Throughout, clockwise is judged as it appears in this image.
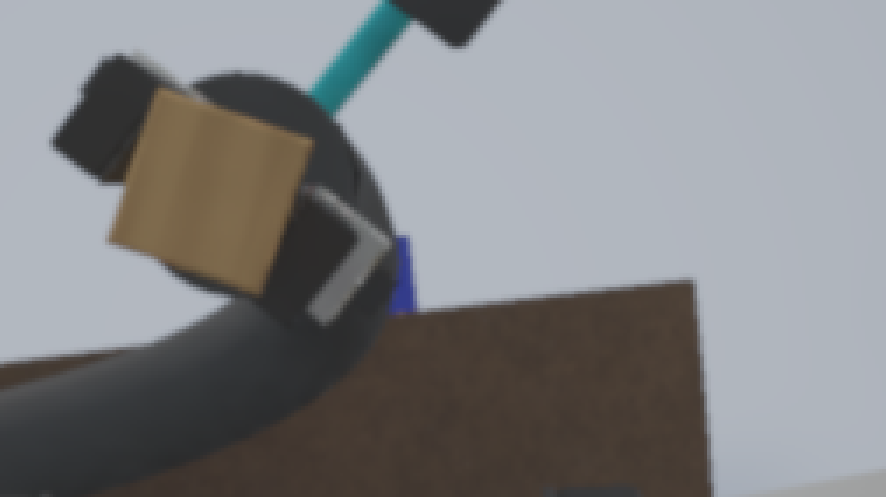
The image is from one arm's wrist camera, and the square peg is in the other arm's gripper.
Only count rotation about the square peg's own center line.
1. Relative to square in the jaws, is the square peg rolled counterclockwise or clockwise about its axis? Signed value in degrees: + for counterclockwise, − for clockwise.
18
